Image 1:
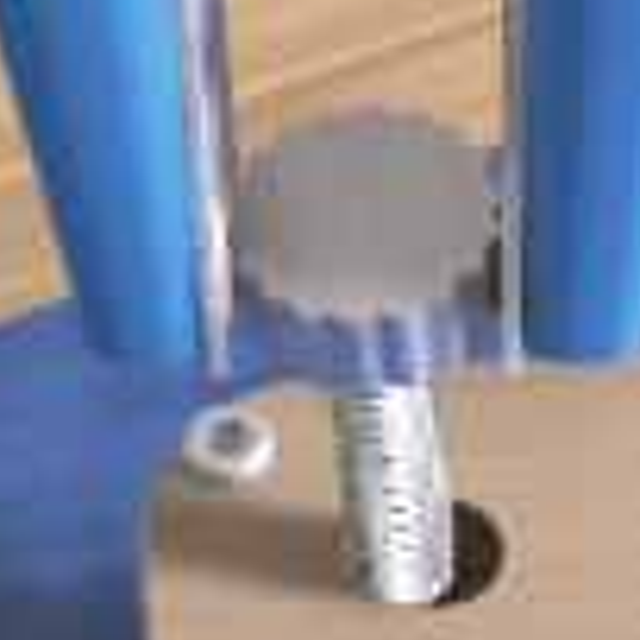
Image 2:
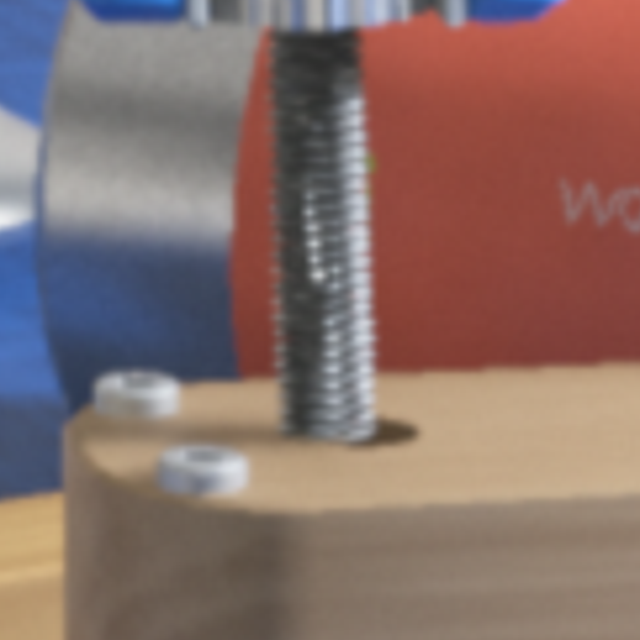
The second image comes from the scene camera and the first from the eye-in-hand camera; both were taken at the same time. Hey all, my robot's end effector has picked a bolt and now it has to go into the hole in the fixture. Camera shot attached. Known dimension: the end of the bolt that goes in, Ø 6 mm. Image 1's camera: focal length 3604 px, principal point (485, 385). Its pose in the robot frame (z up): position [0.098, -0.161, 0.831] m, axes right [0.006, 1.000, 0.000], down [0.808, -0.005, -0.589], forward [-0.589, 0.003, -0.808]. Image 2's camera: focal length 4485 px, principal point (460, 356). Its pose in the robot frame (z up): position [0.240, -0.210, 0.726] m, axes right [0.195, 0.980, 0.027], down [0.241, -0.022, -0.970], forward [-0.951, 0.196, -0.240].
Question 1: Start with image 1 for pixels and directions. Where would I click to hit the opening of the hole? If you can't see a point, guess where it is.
(439, 551)
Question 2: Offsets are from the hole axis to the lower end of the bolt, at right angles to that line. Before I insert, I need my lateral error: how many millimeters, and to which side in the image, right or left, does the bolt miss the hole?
2 mm, left
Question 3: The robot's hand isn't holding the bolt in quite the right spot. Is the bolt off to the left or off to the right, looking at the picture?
It's off to the left.
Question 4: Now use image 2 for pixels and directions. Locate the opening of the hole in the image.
(357, 431)
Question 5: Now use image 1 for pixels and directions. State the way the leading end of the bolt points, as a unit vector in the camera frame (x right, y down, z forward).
[0.05, 0.60, 0.80]
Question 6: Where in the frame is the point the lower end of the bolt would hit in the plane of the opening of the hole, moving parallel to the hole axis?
(402, 568)
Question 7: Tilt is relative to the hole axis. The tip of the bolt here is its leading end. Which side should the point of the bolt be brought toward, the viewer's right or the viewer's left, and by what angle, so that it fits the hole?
The viewer's left, 3°
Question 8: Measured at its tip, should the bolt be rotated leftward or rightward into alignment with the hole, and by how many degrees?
Leftward, 3°
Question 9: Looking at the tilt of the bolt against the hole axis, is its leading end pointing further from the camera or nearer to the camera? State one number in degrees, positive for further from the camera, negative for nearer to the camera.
-1
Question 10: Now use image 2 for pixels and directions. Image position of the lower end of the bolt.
(325, 432)
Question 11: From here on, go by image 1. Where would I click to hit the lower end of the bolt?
(402, 565)
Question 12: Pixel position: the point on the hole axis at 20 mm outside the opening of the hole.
(436, 344)
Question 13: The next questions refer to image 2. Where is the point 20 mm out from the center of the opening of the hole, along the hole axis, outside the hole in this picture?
(364, 108)
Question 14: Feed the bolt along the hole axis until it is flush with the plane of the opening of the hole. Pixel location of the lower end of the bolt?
(325, 437)
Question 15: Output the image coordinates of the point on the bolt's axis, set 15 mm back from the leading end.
(318, 189)
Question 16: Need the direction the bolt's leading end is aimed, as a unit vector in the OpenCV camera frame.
[0.02, 0.97, 0.23]
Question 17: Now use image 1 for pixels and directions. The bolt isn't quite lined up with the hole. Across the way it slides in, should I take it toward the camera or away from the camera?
away
